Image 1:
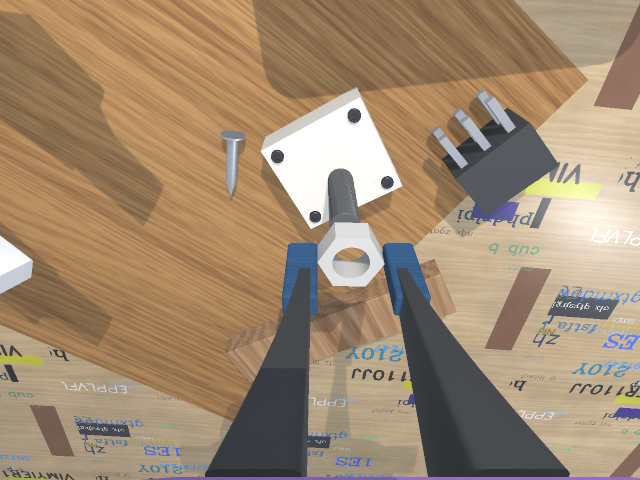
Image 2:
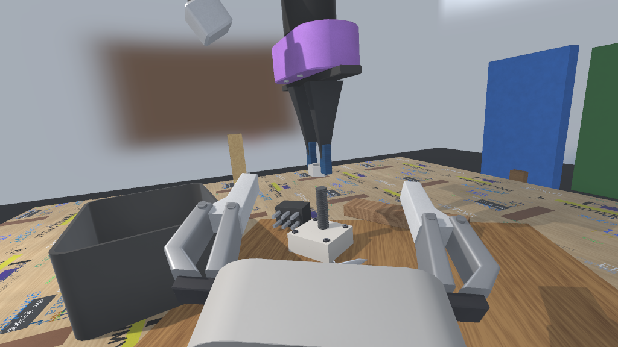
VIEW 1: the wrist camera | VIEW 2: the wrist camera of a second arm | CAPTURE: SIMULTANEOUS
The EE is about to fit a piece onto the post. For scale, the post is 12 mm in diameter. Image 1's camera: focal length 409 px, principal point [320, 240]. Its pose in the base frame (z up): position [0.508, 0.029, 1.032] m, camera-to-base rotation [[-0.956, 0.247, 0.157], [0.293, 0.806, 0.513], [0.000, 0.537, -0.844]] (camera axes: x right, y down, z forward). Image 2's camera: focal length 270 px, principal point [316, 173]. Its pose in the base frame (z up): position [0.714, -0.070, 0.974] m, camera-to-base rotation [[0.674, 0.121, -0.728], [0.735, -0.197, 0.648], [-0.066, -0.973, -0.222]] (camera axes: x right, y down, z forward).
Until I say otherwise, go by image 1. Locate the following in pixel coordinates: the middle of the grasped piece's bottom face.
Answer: [349, 246]

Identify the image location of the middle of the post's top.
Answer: [345, 226]

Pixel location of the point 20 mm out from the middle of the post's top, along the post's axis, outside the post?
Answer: [348, 257]

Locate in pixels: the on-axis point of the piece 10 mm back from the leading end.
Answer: [351, 262]

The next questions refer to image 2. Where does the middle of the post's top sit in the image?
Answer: [320, 187]

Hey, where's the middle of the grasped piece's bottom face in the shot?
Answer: [319, 174]

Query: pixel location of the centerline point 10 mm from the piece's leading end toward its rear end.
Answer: [319, 164]

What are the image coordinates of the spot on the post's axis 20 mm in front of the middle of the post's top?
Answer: [319, 168]

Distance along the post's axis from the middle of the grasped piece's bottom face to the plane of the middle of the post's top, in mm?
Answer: 13 mm

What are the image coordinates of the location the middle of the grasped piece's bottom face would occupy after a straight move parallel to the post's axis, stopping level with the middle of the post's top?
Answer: [320, 187]

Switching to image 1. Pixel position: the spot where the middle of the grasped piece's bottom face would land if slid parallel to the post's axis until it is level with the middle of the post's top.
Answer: [347, 226]

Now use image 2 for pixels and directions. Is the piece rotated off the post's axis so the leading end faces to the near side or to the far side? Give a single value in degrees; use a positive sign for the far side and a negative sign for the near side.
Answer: 0

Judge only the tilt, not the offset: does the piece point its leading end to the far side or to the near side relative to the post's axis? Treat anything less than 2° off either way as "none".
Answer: none
